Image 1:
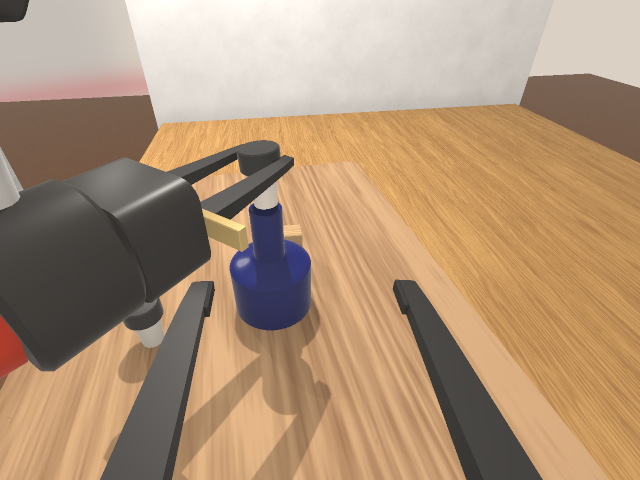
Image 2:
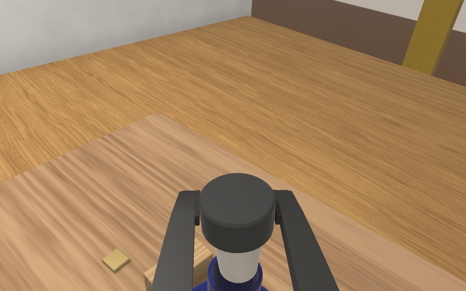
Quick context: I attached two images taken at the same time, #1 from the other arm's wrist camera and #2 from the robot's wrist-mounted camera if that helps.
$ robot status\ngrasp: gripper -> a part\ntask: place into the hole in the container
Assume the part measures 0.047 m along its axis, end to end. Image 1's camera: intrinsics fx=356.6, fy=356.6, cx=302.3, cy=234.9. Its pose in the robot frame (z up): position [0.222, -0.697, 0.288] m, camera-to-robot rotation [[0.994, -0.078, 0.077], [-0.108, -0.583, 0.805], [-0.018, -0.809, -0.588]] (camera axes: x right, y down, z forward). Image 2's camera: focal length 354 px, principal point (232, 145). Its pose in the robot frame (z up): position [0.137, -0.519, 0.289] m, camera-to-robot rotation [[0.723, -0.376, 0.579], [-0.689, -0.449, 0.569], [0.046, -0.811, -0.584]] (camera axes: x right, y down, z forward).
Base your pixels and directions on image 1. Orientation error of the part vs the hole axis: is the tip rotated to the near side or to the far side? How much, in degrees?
near side, 2°
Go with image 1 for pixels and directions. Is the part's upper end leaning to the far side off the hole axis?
yes
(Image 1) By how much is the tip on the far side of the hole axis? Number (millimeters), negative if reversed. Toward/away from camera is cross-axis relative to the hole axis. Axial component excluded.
-1
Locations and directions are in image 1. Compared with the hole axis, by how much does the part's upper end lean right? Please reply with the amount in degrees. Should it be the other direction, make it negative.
-3
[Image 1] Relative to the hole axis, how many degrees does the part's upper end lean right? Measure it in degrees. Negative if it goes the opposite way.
-3
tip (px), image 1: (266, 203)
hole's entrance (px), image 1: (265, 208)
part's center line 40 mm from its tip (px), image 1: (259, 155)
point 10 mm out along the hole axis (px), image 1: (264, 197)
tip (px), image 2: (238, 265)
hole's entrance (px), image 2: (235, 272)
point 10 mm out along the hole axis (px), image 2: (236, 259)
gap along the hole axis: 5 mm
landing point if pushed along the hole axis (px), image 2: (237, 271)
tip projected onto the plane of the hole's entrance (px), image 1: (266, 208)
